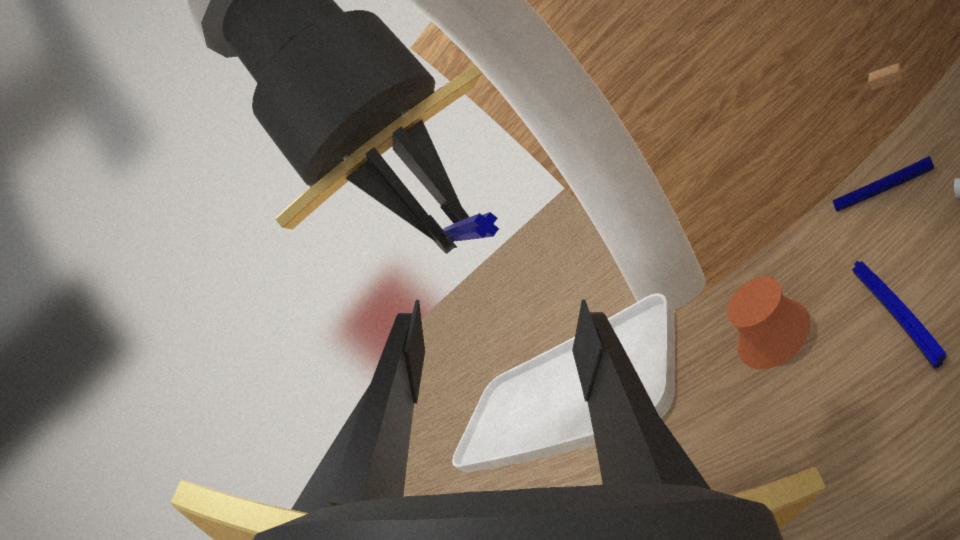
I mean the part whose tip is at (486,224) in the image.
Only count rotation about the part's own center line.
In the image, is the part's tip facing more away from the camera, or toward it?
Toward
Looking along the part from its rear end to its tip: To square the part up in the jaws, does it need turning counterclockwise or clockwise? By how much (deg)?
Counterclockwise, 13.3 degrees
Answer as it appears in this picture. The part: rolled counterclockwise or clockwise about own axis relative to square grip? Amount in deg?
Counterclockwise, 13.3 degrees
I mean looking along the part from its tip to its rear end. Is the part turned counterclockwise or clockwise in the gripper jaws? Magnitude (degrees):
Counterclockwise, 13.3 degrees
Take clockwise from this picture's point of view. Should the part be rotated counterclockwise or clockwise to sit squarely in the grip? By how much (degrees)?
Clockwise, 13.3 degrees
